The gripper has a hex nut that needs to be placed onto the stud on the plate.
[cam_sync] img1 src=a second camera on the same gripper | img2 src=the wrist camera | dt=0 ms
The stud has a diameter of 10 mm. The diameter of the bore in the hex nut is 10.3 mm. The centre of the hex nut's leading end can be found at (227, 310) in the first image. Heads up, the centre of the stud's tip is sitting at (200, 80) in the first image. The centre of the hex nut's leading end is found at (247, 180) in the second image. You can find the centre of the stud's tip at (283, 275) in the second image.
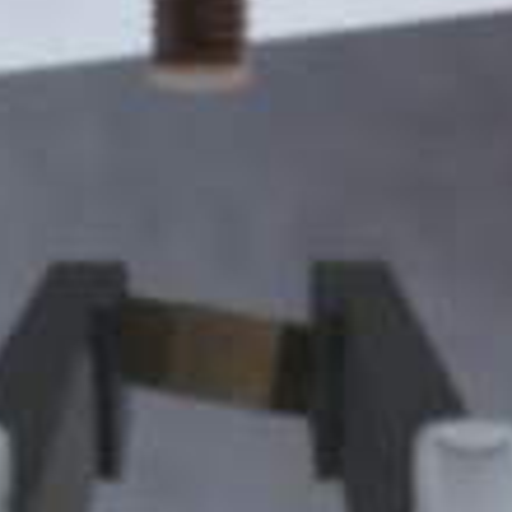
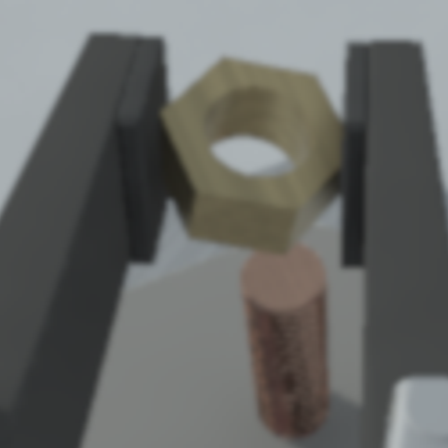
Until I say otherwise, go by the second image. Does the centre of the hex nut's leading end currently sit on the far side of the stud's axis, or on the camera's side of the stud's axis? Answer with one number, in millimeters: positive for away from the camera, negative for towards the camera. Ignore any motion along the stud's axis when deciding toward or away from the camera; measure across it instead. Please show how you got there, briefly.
The second image: leading end at (247, 180), stud at (283, 275)
The first image: leading end at (227, 310), stud at (200, 80)
Let g be the gap along the axis, d the offset away from the second image's camera, and s the offset to the right in the second image
s ≈ -2.8 mm
In the second image it looks 9.6 mm out along the axis: 0.51 g + 0.86 d + 0.02 s = 9.6
In the first image it looks 21.0 mm out along the axis: 0.98 g + 0.19 d + 0.03 s = 21.0
Solving: g = 21.8 mm, d = -1.7 mm
Answer: -1.7

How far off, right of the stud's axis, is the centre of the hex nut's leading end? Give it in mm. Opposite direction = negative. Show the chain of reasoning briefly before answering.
Leading end at (247, 180), stud at (283, 275)
Gap along the axis ≈ 21.8 mm
Pushed straight on, it lands at (259, 290)
Its miss has a component of 25.2 px left
Scale that way ≈ 8.9 px/mm
Offset = 25.2 / 8.9 = 2.8 mm
Answer: -2.8

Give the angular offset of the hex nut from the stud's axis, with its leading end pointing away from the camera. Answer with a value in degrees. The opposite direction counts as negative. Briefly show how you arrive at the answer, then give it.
Leading end at (247, 180)
10 mm back along its center line: (261, 120)
If it were straight, that would be at (240, 119)
The difference has a component of 2.4 px towards the camera
At about 8.58 px/mm, that's 2.4 / 8.58 = 0.3 mm
Its rear end leans asin(0.3 / 10) = 2° that way, so its leading end points away from the camera
Answer: 2
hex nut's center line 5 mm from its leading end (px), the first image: (217, 363)
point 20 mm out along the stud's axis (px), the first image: (200, 292)
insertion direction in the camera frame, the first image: [0.00, -1.00, 0.00]
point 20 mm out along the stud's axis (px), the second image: (275, 174)
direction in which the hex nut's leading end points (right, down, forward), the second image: [-0.23, 0.58, 0.79]
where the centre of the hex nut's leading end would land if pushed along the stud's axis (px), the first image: (227, 76)

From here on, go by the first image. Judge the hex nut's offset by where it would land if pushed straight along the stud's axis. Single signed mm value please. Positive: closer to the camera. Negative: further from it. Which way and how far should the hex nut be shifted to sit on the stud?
-2.1

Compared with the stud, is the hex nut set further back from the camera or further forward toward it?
Further forward
